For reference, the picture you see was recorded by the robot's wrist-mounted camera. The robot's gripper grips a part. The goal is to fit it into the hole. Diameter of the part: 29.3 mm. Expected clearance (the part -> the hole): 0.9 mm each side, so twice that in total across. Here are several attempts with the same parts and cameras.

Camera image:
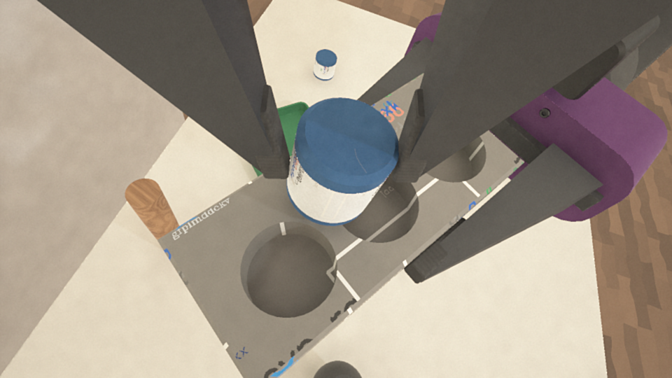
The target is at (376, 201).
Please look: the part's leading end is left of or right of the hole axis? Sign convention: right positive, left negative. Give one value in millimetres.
-18.0

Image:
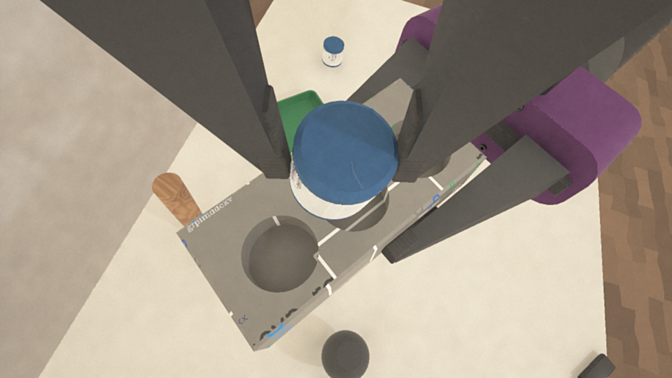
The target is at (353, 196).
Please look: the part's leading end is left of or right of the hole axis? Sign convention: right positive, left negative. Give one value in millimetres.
-8.9

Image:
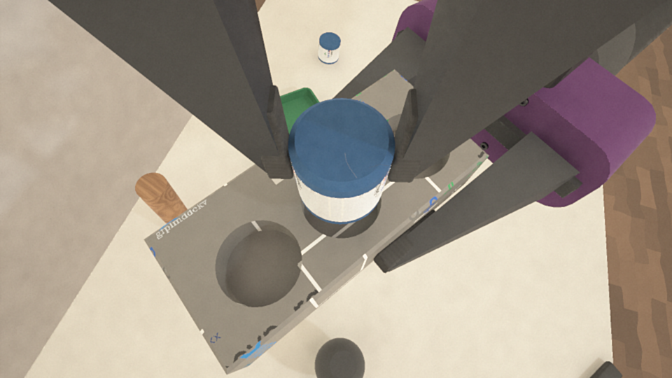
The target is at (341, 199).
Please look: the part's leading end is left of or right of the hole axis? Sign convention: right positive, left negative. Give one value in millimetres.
-0.4

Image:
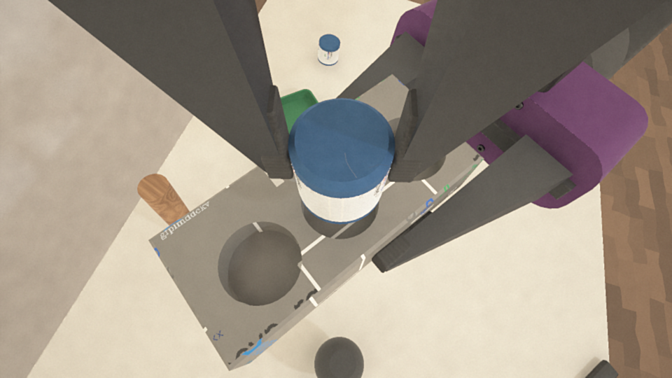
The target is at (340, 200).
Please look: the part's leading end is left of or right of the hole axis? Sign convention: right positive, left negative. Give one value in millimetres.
0.0

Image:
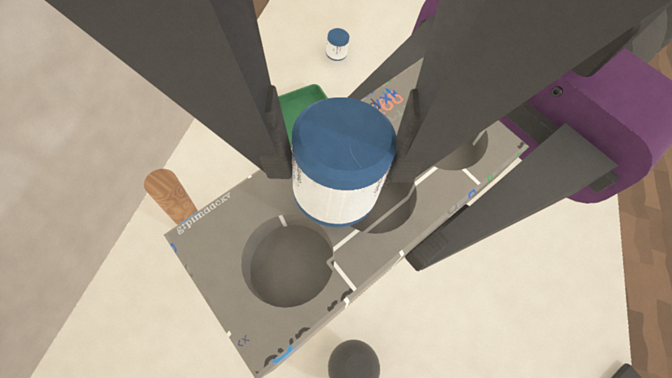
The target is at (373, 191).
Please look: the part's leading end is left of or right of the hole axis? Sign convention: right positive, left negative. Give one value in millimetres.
-13.8
